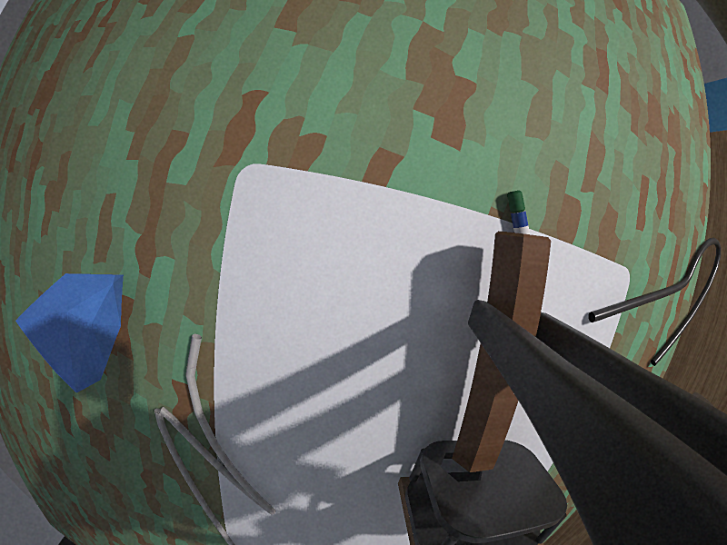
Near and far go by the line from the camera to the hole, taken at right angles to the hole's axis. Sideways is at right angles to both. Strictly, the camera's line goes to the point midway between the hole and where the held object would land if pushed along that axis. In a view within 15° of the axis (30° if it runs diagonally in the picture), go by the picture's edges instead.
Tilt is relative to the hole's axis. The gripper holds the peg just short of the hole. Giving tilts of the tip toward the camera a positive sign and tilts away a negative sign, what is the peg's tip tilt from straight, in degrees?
-5.8°
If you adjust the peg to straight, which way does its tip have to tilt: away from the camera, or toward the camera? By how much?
Toward the camera, 5.8 degrees
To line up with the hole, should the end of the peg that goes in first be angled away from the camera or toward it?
toward
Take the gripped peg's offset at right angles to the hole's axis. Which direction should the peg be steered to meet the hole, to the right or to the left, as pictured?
It should be steered to the left.
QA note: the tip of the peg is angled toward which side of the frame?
Right
